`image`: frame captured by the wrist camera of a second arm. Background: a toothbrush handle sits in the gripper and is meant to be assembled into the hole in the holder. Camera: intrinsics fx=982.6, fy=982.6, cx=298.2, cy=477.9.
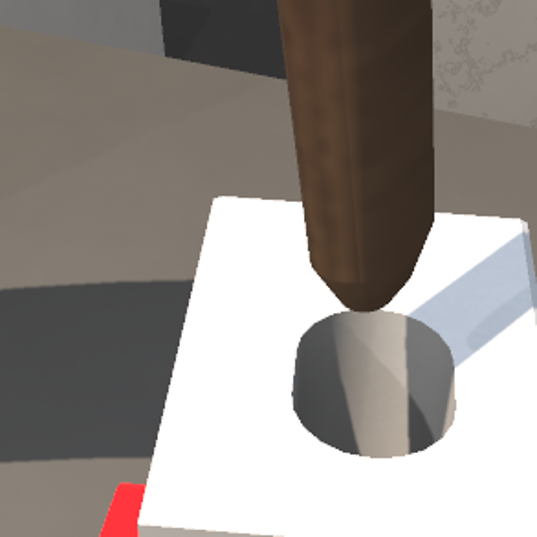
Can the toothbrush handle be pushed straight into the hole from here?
No. Tilt the toothbrush handle's tail end 9° right, pivoting on its leading end. Turn it 29° counterclockwise, as seen from its tail end. Then slide it straight in.

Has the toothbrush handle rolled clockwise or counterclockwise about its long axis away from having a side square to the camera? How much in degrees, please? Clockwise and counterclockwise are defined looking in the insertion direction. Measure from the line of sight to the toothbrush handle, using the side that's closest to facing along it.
Clockwise, 33°

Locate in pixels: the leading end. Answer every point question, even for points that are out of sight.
x=376, y=284

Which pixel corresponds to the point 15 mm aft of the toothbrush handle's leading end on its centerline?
x=362, y=79

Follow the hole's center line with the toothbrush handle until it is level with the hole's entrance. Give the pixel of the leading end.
x=365, y=376

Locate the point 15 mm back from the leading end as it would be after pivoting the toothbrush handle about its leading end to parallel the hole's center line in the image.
x=402, y=78

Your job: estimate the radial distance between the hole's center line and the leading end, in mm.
0.7 mm
